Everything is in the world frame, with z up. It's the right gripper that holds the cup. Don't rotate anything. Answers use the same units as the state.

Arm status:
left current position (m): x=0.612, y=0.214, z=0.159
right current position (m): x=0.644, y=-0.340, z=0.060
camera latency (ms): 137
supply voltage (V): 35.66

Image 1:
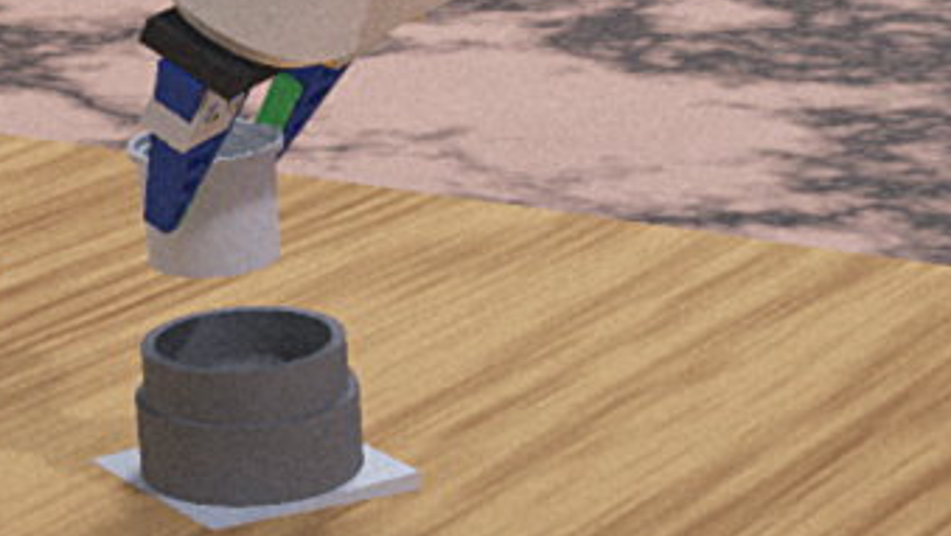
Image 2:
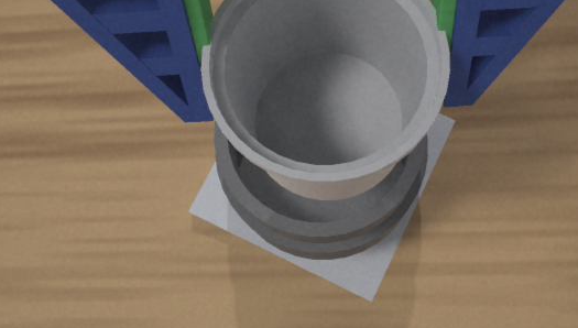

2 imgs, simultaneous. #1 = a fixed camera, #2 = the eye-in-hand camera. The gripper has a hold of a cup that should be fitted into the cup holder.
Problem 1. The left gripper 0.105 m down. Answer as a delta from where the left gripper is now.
x=0.000, y=0.000, z=-0.105
